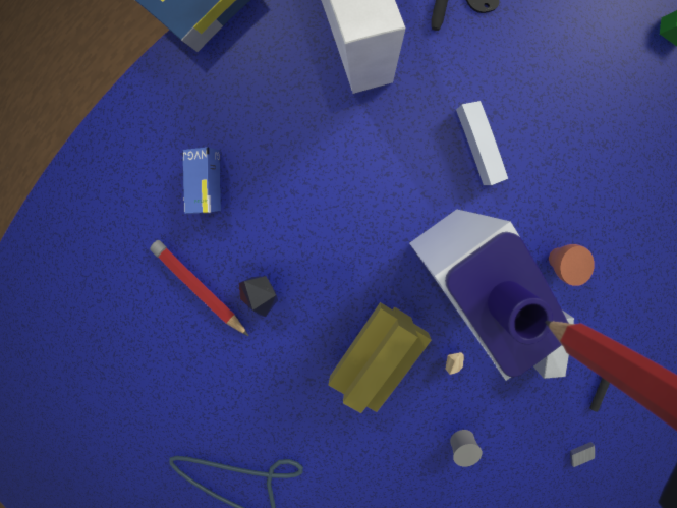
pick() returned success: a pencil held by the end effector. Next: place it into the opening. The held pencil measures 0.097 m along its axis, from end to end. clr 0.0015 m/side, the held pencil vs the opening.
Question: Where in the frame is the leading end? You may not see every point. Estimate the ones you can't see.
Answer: (546, 322)
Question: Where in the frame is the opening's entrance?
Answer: (531, 322)
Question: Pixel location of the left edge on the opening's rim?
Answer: (514, 322)
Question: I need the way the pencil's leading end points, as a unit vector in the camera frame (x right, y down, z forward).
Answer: [-0.07, -0.24, 0.97]
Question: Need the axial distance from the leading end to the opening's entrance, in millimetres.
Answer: 6.7
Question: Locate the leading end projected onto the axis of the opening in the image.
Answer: (538, 328)
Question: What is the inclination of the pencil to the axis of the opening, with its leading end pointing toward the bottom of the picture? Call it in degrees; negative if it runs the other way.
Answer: 2.6
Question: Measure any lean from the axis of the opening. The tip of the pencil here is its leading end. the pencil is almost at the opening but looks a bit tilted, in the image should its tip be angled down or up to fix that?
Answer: its tip should be angled up.
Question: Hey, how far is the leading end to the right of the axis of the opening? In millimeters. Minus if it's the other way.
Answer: 2.8
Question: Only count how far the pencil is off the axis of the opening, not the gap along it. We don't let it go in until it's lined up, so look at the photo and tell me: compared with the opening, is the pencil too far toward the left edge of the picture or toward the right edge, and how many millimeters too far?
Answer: Toward the right edge, 2.8 mm
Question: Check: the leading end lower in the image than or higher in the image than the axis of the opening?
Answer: higher
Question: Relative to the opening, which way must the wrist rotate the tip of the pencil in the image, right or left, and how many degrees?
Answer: Right, 4.6 degrees
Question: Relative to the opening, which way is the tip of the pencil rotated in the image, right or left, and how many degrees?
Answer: Left, 4.6 degrees
